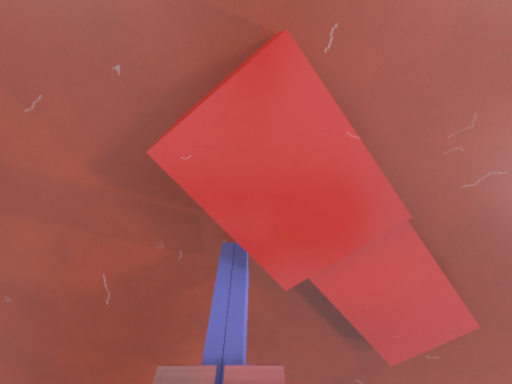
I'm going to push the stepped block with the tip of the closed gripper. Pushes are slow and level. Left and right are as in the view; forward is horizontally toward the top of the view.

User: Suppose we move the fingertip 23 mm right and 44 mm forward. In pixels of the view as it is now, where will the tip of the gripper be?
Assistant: (292, 171)

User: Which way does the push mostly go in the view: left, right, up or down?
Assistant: up

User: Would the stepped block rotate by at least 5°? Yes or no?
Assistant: Yes
